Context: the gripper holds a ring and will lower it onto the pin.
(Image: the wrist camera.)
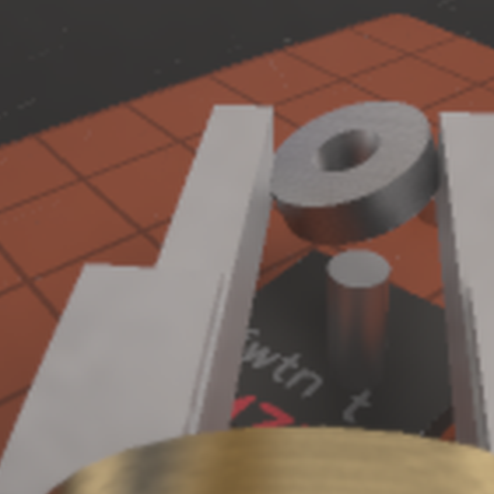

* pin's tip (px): (358, 268)
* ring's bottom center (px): (362, 189)
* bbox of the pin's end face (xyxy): [327, 250, 389, 287]
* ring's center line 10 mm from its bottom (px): (348, 155)
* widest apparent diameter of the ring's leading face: 167 px
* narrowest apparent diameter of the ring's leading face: 94 px
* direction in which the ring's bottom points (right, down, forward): [0.29, 0.81, 0.51]
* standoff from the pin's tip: 17.8 mm
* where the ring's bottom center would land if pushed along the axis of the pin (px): (360, 250)
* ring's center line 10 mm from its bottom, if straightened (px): (363, 152)
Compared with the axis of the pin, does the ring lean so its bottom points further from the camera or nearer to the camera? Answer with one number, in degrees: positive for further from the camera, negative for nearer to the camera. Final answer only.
4
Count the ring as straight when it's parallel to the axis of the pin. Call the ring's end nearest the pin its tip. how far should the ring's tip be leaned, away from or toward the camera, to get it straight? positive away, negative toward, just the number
-4°
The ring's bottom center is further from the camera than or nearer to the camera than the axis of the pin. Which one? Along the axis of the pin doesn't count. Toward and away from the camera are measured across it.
further
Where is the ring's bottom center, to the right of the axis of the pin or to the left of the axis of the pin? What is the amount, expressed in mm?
right, 0.3 mm
